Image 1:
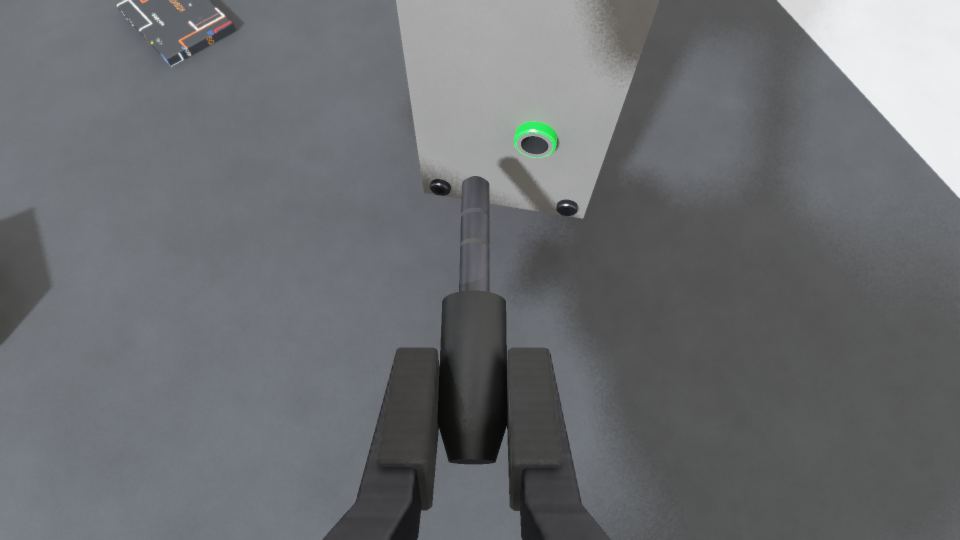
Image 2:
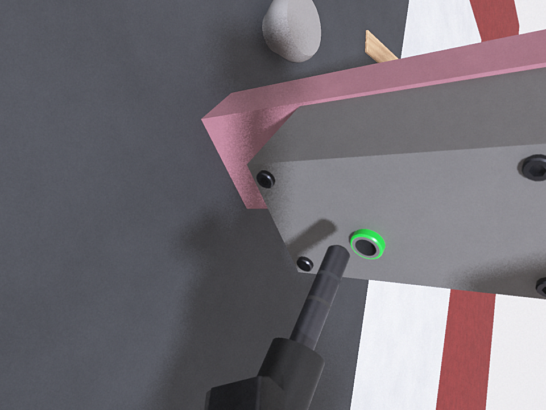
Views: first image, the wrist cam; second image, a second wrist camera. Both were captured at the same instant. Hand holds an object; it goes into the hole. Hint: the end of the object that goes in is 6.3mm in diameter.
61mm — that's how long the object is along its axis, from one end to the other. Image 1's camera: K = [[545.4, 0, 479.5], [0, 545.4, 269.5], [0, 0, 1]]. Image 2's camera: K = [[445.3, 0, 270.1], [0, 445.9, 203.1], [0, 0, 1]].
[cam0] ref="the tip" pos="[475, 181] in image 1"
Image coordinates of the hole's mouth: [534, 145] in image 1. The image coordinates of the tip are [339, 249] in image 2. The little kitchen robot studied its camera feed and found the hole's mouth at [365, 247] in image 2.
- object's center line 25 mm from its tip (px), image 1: [474, 280]
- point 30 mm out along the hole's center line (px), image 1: [515, 254]
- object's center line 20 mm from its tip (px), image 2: [313, 314]
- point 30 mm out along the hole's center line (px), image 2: [326, 325]
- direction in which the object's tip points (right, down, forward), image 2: [0.41, -0.74, 0.53]
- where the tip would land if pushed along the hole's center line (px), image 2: [357, 217]
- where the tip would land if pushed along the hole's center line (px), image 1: [486, 135]

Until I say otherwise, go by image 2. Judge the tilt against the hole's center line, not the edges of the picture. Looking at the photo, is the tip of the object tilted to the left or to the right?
To the left.

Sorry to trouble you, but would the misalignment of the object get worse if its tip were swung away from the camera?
No

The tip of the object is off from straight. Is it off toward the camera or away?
toward

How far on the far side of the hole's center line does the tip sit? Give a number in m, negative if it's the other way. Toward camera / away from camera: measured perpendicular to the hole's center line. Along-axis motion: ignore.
-0.0102

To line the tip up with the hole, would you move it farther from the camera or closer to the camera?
farther

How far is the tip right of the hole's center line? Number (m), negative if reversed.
-0.0061

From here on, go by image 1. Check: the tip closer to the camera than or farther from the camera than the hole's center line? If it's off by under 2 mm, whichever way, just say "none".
none
